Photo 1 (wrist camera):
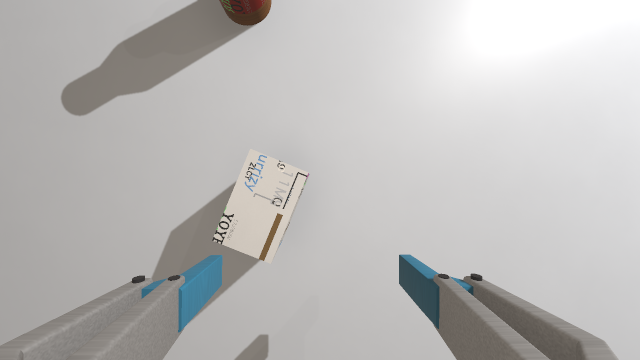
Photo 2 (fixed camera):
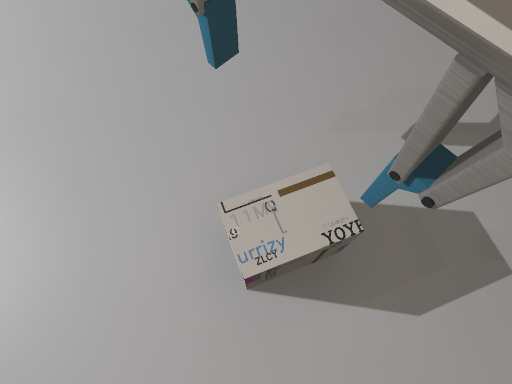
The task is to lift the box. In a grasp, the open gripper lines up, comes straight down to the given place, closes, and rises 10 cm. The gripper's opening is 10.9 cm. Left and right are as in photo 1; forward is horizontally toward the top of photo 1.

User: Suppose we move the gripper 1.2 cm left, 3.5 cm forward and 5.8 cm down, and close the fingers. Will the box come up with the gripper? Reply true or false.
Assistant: true

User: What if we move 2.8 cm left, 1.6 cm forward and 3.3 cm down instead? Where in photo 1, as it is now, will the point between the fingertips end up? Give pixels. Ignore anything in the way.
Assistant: (275, 231)

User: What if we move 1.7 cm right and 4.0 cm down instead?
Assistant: (333, 249)
